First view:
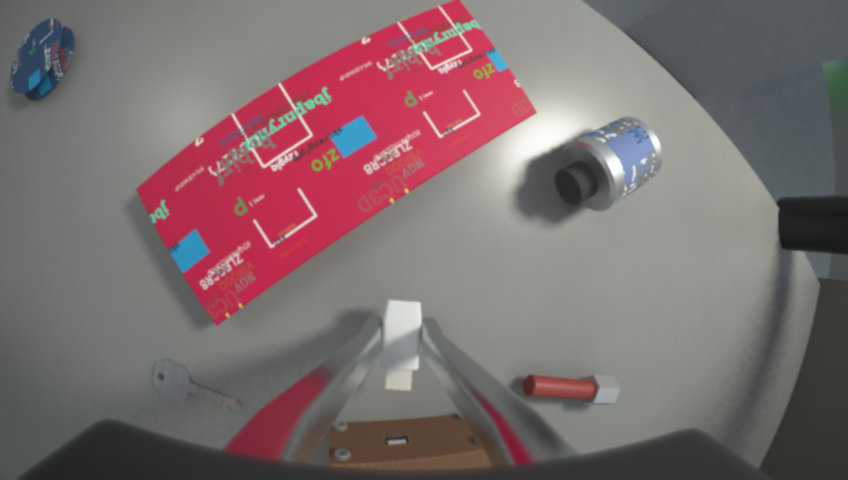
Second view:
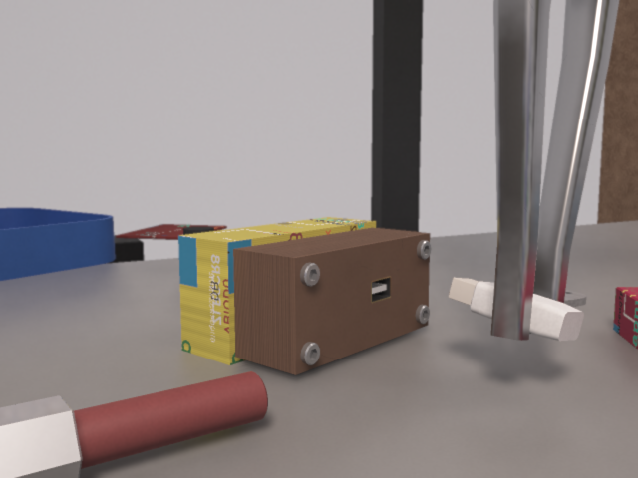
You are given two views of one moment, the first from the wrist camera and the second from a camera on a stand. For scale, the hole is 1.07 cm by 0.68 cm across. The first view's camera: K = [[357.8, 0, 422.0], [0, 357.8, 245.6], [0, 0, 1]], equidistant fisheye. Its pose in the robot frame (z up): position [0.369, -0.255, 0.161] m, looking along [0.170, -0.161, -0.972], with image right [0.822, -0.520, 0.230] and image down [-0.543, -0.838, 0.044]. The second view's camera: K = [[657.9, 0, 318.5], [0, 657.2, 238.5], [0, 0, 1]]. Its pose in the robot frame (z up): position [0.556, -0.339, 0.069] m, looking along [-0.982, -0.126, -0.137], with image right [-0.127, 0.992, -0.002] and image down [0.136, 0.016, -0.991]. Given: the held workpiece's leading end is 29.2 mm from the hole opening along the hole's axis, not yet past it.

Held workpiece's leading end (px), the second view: (458, 287)
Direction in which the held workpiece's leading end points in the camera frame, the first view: [-0.07, 0.99, -0.11]
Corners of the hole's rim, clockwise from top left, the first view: (384, 436), (407, 435), (410, 442), (386, 444)
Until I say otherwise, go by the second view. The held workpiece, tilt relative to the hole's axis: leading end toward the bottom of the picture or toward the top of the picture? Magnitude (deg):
Up, 9°
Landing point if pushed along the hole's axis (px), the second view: (381, 275)
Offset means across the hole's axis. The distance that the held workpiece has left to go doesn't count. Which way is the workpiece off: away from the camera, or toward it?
toward
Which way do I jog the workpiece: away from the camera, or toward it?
away
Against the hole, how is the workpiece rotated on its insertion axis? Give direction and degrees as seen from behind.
Clockwise 10°
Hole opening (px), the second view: (381, 289)
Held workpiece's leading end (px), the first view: (397, 387)
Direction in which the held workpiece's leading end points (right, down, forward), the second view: [-0.69, -0.23, 0.68]
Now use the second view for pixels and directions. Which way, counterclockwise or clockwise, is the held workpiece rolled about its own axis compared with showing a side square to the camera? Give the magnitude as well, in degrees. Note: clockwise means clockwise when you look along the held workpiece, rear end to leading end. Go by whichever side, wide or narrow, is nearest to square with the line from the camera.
Counterclockwise, 8°
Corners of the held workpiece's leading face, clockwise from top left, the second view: (452, 277), (470, 278), (465, 298), (447, 297)
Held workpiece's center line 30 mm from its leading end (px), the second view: (549, 318)
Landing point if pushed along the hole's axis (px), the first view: (397, 445)
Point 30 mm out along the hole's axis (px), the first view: (396, 381)
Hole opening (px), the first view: (396, 439)
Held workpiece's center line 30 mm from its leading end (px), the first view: (402, 317)
